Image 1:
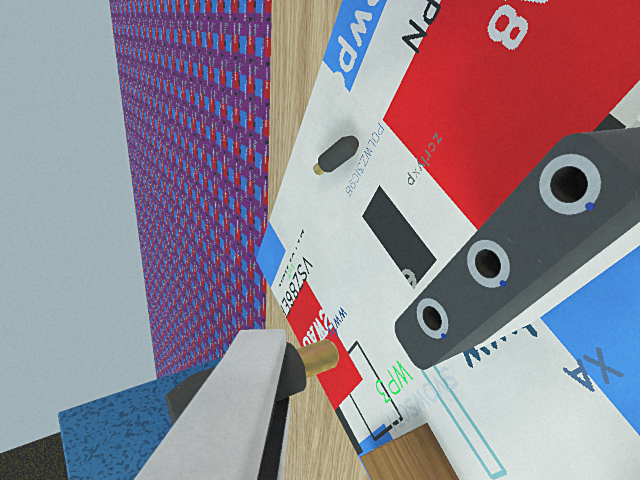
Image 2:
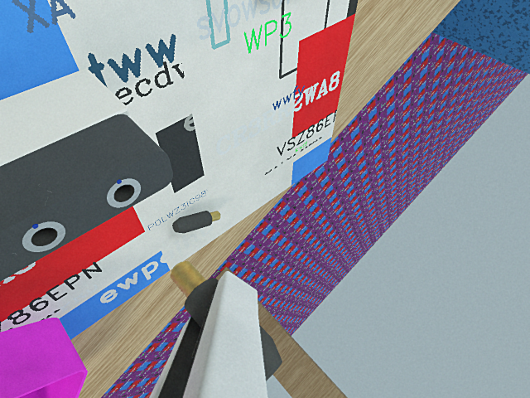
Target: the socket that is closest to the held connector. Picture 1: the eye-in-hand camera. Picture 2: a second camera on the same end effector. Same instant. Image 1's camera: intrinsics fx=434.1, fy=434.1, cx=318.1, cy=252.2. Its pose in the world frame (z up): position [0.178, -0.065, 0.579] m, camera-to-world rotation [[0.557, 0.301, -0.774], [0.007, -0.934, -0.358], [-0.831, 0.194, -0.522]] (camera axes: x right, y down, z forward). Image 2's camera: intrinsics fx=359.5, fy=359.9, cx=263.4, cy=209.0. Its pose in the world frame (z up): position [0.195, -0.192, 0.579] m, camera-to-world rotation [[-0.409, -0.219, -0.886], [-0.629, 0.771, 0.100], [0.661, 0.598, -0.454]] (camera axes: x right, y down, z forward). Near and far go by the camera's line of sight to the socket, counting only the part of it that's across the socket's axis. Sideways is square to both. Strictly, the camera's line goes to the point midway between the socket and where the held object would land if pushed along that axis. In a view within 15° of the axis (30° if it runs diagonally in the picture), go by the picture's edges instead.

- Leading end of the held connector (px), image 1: (333, 351)
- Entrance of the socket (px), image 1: (431, 318)
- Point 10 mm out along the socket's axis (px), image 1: (412, 326)
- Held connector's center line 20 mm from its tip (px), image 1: (275, 373)
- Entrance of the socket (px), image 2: (124, 193)
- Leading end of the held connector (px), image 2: (178, 268)
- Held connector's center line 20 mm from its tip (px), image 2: (212, 305)
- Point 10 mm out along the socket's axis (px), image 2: (135, 207)
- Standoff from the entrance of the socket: 45.0 mm
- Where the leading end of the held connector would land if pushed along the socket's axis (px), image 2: (120, 197)
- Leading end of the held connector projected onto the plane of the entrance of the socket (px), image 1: (433, 313)

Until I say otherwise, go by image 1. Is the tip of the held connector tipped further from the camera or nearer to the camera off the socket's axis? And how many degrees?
2° nearer

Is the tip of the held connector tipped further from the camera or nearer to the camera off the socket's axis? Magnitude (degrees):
2° nearer

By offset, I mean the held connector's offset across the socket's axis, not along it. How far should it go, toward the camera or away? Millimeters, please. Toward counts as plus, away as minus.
-1.8 mm
